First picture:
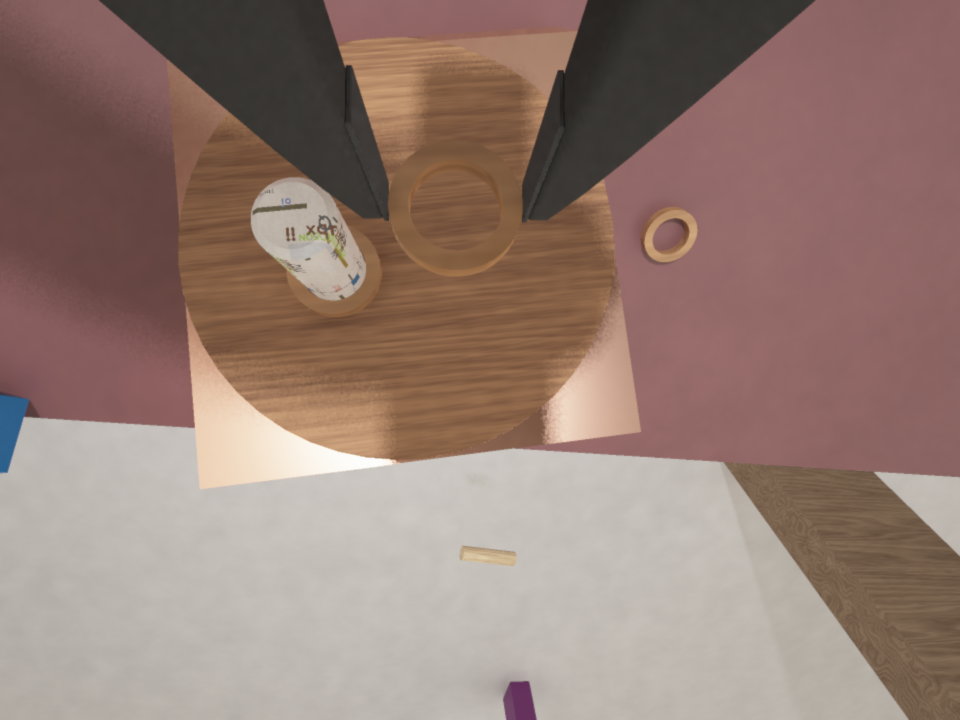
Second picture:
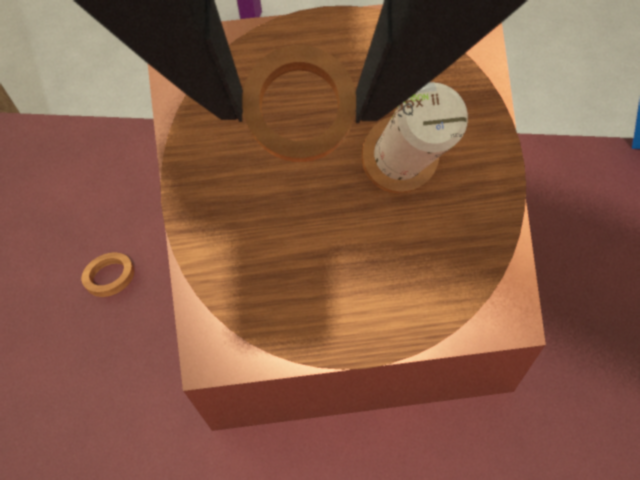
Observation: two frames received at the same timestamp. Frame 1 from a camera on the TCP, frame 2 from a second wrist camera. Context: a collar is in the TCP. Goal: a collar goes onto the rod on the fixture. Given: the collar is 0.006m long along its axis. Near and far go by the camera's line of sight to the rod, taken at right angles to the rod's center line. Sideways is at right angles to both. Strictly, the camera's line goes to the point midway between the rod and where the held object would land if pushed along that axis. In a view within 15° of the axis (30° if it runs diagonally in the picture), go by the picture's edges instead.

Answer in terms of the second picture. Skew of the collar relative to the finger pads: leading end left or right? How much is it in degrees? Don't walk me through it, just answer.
right, 1°
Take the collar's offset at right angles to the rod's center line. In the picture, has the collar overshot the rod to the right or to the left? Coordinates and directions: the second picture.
It has overshot to the left.
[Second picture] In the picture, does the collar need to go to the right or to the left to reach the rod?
It needs to go to the right.
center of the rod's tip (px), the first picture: [292, 215]
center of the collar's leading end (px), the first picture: [455, 213]
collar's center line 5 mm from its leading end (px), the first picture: [455, 205]
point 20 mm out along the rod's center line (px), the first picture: [263, 177]
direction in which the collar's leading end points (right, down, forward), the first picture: [-0.07, 0.10, 0.99]
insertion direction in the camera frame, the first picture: [-0.07, 0.09, 0.99]
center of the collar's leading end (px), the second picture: [299, 108]
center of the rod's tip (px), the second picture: [434, 115]
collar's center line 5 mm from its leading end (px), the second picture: [299, 102]
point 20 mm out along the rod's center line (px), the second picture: [457, 88]
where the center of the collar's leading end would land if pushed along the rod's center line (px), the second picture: [300, 113]
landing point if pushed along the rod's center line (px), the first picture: [455, 220]
